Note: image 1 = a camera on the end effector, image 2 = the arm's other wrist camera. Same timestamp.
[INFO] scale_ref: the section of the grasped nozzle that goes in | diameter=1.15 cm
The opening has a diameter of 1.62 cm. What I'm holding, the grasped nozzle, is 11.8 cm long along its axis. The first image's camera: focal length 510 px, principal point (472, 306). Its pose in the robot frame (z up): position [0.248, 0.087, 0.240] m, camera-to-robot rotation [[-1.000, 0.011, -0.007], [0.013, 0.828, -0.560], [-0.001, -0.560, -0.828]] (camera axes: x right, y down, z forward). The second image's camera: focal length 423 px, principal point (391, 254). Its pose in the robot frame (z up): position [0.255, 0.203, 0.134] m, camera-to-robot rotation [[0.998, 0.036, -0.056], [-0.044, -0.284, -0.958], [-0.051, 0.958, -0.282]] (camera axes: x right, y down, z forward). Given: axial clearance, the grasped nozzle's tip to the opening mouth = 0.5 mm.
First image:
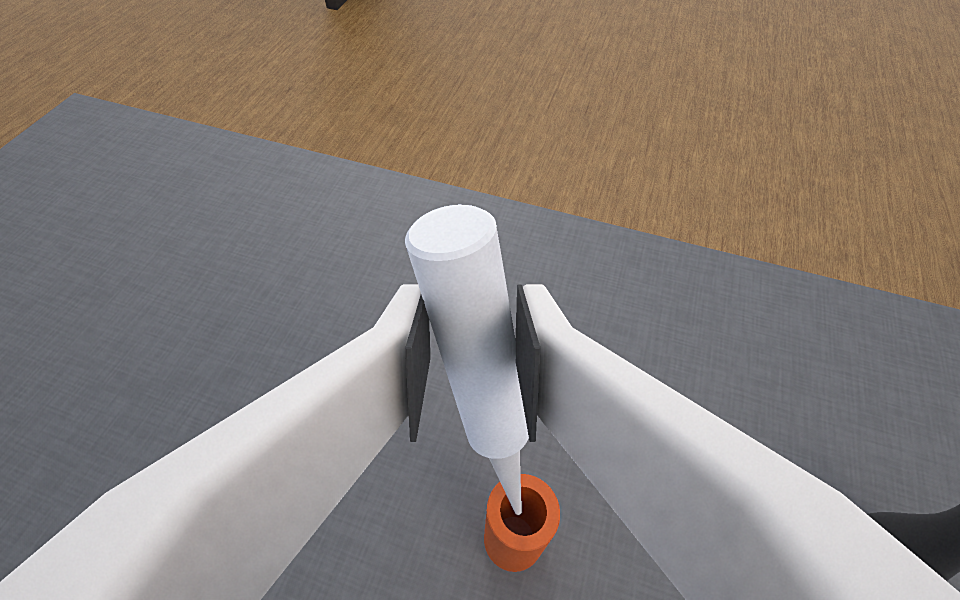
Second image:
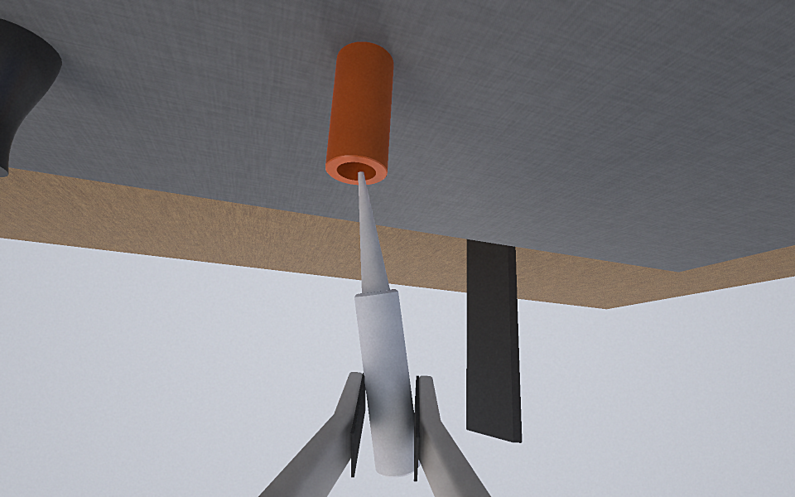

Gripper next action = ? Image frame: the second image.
Tilt the grasped nozzle's back end 12° left and 12° towards the camera, pivoting on its leading end. Shift the grasped nozzle 2 mm left. Then push it straight in.
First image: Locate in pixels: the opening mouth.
(523, 510)
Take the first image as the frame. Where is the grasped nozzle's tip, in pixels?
(518, 511)
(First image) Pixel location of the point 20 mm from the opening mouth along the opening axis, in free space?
(528, 496)
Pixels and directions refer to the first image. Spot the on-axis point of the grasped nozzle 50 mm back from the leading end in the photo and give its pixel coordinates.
(498, 429)
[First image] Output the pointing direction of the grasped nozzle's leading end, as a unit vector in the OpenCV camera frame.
[0.17, 0.73, 0.67]
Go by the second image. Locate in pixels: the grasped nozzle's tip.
(360, 172)
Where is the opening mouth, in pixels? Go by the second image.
(356, 171)
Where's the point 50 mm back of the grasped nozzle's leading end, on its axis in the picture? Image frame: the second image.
(376, 294)
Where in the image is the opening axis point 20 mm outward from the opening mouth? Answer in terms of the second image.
(352, 217)
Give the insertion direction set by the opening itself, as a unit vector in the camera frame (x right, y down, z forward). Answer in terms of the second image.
[0.05, -0.96, 0.28]
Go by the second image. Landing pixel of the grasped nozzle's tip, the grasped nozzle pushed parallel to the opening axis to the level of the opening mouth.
(360, 171)
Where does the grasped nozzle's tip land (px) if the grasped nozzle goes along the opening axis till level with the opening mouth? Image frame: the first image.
(518, 511)
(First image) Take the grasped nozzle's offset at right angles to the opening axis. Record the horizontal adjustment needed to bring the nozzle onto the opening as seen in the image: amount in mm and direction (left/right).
2 mm right
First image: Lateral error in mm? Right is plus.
-2 mm
